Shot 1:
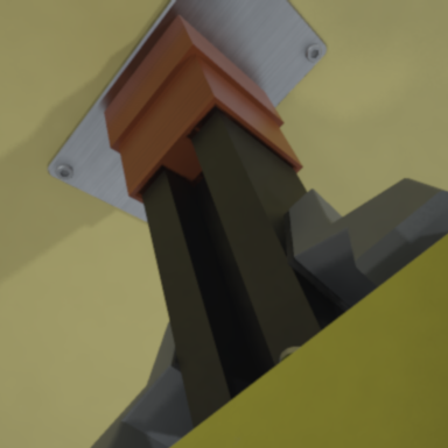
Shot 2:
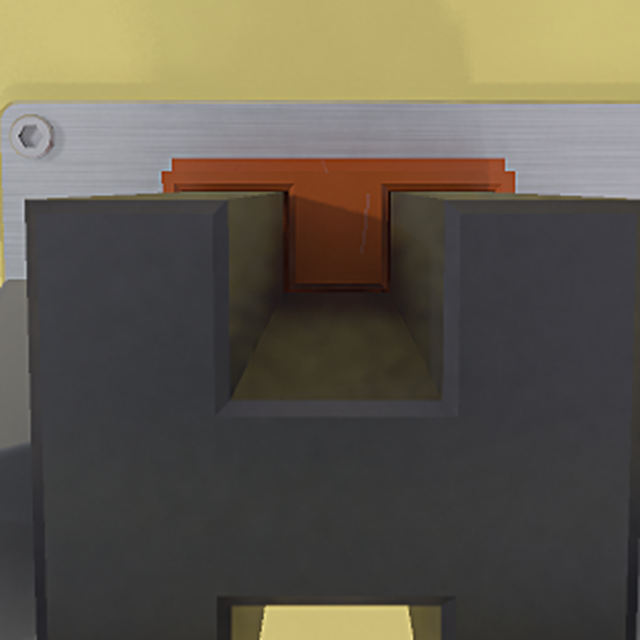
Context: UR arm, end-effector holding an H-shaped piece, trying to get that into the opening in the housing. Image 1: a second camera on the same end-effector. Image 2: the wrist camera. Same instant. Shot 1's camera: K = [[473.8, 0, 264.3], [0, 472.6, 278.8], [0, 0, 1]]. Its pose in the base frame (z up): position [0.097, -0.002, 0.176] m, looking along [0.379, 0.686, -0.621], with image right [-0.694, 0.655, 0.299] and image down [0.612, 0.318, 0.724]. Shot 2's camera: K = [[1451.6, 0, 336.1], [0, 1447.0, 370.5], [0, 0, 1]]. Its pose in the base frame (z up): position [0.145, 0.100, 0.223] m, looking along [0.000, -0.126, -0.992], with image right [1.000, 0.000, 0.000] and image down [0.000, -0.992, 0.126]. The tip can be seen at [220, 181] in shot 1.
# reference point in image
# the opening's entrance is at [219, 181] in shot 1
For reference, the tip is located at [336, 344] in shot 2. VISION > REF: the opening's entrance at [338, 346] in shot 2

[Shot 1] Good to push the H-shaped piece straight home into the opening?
Yes. It's lined up and straight, so slide it straight in.
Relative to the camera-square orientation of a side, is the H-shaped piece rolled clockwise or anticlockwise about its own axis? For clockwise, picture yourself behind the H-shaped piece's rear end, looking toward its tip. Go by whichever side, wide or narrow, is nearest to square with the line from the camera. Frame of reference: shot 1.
Anticlockwise
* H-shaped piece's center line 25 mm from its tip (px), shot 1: [241, 233]
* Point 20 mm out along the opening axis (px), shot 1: [235, 221]
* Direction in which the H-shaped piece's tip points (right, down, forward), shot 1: [-0.30, -0.72, 0.62]
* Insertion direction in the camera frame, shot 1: [-0.30, -0.72, 0.62]
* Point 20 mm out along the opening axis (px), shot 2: [338, 367]
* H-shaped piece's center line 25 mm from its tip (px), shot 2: [336, 372]
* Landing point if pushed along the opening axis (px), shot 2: [336, 344]
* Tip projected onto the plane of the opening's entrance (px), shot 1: [220, 180]
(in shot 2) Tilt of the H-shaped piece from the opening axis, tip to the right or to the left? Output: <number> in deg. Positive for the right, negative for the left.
0
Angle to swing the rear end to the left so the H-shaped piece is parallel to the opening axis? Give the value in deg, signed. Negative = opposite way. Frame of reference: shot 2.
0
